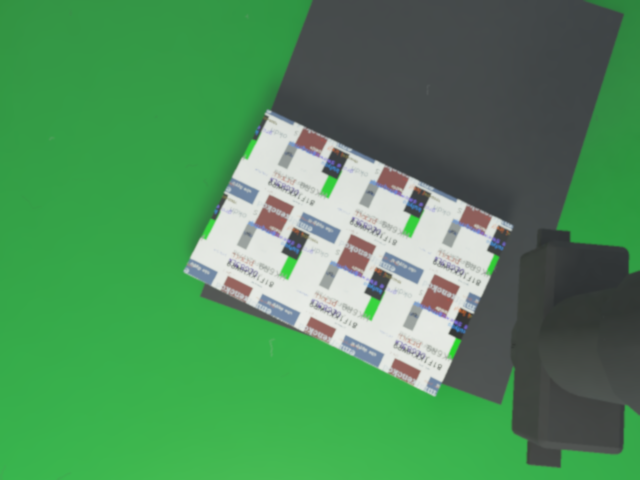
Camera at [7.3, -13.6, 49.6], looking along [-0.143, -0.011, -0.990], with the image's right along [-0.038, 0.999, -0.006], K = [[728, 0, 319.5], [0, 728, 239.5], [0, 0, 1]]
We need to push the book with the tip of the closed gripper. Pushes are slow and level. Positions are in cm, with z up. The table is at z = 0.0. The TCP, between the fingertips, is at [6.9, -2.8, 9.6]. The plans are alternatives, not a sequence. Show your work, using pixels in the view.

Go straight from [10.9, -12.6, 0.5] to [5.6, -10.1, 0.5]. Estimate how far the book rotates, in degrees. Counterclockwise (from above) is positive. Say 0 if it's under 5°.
Center of mass: [348, 250]
Path: [337, 401] to [377, 321]
Looking along the push, its line passes 3.9 cm right of the center of mass.
Pushing on the right turns it counterclockwise.
Answer: 16

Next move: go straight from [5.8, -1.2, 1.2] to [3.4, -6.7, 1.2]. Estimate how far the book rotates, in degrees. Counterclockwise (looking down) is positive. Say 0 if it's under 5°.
Center of mass: [348, 250]
Path: [512, 330] to [429, 290]
Looking along the push, its line passes 0.1 cm left of the center of mass.
That leaves almost no lever to turn it.
Answer: 0

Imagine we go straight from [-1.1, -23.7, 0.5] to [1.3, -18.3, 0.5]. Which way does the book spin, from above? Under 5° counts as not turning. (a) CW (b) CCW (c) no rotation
Center of mass: [348, 250]
Path: [181, 217] to [258, 254]
Looking along the push, its line passes 2.9 cm right of the center of mass.
Pushing on the right turns it counterclockwise.
Answer: b

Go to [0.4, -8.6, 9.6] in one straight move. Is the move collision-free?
Path of the gripper's tip: [522, 345] to [419, 223]
Height above the table: 9.6 cm to 9.6 cm
Nothing is in the way.
Answer: Yes.

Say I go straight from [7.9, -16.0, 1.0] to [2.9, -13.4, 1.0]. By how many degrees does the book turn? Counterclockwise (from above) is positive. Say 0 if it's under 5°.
Center of mass: [348, 250]
Path: [288, 353] to [329, 279]
Looking along the push, its line passes 0.2 cm left of the center of mass.
That leaves almost no lever to turn it.
Answer: 0

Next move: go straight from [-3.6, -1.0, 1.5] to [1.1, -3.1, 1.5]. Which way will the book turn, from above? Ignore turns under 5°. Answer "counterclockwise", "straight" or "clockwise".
Center of mass: [348, 250]
Path: [517, 189] to [485, 258]
Looking along the push, its line passes 8.4 cm left of the center of mass.
Pushing on the left turns it clockwise.
Answer: clockwise
